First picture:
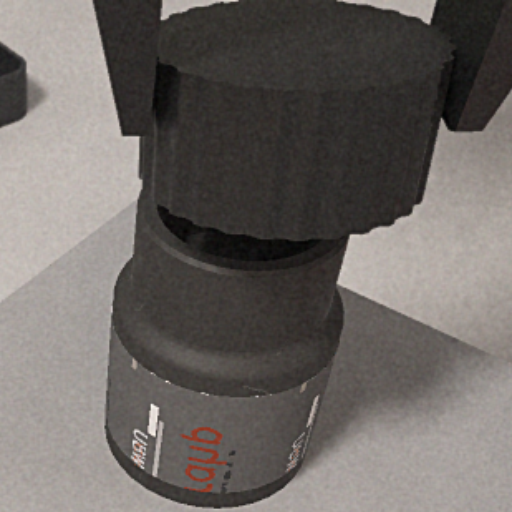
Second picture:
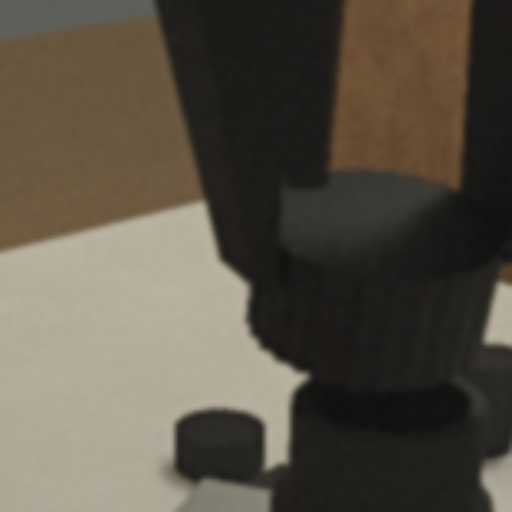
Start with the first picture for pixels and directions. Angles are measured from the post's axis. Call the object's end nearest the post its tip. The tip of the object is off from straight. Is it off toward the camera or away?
toward
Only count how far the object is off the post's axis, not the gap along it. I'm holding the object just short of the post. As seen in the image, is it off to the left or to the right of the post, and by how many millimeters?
To the right, 3.6 mm
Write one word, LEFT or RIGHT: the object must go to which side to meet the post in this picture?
LEFT
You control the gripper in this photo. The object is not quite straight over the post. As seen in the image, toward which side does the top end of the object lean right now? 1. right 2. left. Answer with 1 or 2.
2
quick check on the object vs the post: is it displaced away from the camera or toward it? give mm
toward the camera, 5.4 mm
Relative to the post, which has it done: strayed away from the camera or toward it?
toward
